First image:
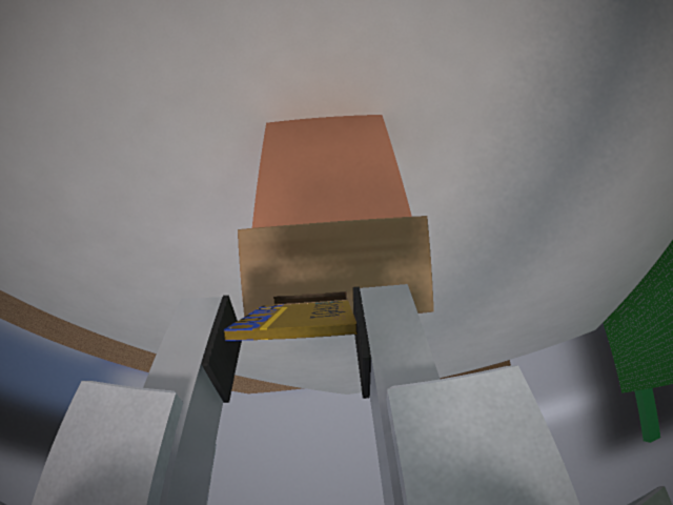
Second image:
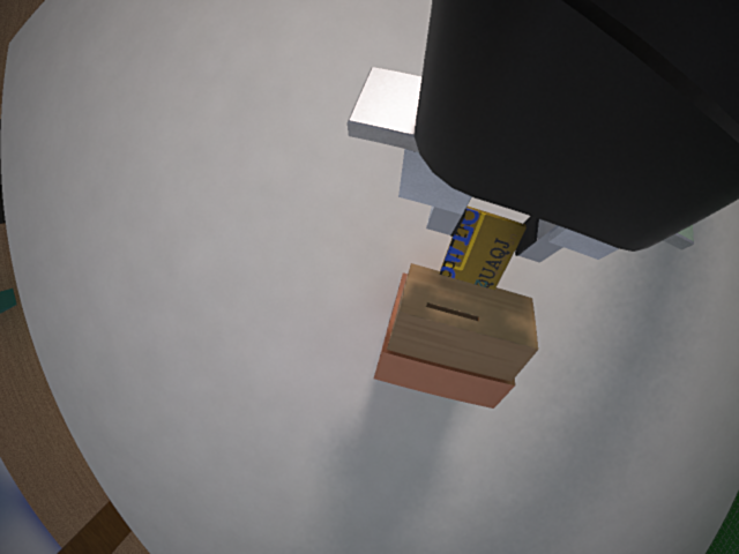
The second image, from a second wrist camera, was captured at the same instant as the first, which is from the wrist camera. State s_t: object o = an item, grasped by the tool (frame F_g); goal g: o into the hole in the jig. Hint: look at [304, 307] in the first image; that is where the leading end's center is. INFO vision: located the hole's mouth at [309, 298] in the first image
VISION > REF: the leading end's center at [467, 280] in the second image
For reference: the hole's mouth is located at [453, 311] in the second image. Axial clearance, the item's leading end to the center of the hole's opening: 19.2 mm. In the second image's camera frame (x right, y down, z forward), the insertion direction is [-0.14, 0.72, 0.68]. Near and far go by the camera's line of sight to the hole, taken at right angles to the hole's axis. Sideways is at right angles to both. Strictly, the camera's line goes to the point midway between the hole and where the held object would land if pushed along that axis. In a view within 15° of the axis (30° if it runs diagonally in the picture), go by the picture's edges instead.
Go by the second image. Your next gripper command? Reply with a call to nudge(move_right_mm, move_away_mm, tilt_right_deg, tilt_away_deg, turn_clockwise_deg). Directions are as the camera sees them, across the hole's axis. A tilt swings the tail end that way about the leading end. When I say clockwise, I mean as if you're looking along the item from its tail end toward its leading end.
nudge(0.0, 0.0, 0, 0, 0)
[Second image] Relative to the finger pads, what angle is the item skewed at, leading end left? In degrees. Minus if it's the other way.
0
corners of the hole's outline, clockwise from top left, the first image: [273, 296], [346, 291], [346, 299], [274, 304]
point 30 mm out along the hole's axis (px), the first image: [300, 313]
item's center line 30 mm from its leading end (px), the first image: [290, 330]
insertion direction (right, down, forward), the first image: [-0.01, 0.02, 1.00]
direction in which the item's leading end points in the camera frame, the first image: [-0.01, 0.03, 1.00]
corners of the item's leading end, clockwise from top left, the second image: [439, 271], [494, 287], [494, 290], [439, 274]
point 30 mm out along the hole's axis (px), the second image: [476, 261]
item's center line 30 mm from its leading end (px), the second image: [493, 220]
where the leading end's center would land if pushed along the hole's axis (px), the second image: [453, 311]
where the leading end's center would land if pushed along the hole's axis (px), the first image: [309, 298]
